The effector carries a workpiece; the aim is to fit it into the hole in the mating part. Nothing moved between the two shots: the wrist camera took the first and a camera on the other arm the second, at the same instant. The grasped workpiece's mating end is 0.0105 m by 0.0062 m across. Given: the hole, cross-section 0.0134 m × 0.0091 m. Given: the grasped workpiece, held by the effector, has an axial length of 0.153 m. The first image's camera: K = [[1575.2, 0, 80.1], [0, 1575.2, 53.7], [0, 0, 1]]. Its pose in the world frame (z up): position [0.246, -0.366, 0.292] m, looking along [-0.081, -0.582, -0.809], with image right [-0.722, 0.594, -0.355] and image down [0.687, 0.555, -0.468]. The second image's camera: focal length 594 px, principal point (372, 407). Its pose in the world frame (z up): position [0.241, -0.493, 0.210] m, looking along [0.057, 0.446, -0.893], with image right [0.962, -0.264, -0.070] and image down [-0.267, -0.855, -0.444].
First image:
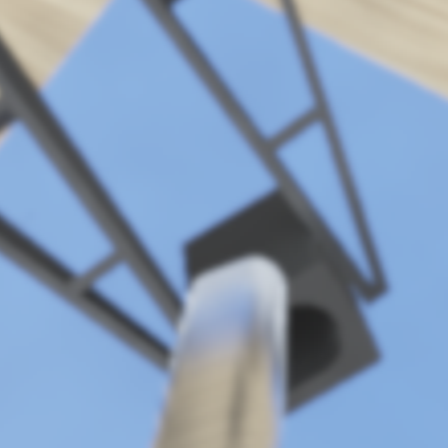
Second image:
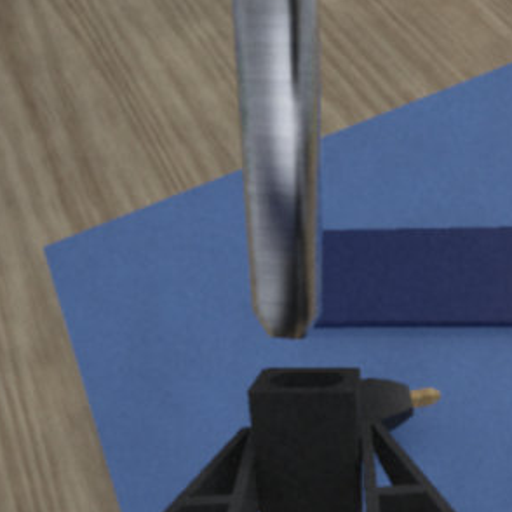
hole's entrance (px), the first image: (287, 349)
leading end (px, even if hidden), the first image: (236, 285)
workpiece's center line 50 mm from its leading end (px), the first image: (215, 442)
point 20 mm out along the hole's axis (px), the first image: (305, 417)
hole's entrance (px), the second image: (306, 379)
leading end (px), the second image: (288, 334)
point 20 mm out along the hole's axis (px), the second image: (300, 263)
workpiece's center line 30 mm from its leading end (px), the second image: (279, 109)
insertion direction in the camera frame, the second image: [0.01, 0.93, 0.36]
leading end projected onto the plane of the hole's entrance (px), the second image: (292, 405)
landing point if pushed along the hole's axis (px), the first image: (230, 255)

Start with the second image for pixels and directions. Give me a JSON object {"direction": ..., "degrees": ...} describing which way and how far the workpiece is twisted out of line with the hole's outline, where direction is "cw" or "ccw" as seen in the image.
{"direction": "cw", "degrees": 9}

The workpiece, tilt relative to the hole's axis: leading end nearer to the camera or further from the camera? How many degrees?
further, 7°

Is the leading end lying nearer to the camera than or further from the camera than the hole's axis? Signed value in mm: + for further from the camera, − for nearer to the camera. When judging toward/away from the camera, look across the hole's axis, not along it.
-13

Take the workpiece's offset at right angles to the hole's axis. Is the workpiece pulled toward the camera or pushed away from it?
pulled

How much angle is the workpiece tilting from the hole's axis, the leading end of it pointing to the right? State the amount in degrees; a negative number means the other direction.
-2

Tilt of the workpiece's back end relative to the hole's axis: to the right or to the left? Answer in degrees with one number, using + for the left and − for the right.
-2

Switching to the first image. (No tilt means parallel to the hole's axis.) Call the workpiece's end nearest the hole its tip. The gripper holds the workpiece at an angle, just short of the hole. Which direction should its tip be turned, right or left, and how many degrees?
Left, 5 degrees

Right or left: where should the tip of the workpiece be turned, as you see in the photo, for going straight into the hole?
left
